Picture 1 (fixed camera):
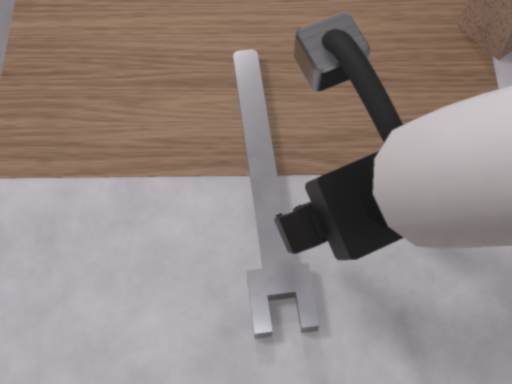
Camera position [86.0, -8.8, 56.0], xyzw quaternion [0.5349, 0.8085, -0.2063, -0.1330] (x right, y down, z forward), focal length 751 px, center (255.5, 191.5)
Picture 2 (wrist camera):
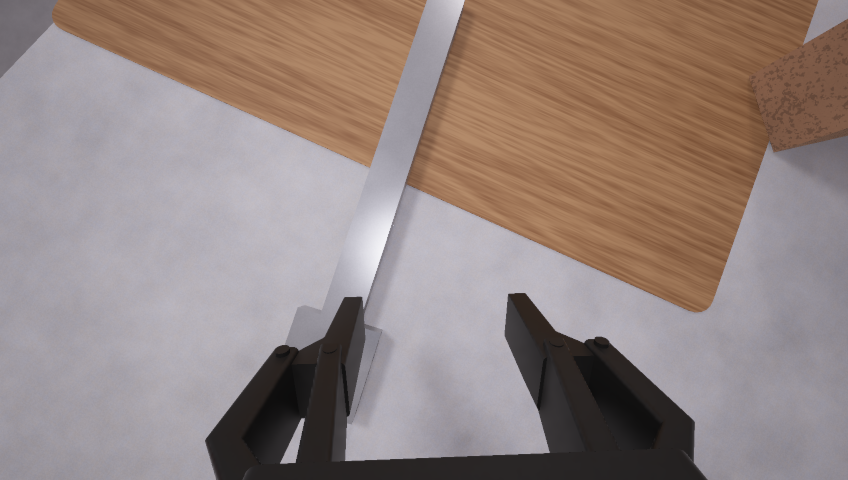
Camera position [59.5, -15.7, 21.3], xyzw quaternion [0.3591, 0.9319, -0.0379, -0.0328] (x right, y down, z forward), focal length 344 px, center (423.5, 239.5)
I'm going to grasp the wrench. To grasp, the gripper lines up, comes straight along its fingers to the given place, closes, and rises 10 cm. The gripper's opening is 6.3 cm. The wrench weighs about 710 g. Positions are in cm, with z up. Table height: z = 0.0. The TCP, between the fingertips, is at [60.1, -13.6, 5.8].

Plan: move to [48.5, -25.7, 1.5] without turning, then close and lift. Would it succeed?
No

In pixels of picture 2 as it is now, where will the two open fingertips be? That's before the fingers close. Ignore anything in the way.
[385, 30] and [488, 30]
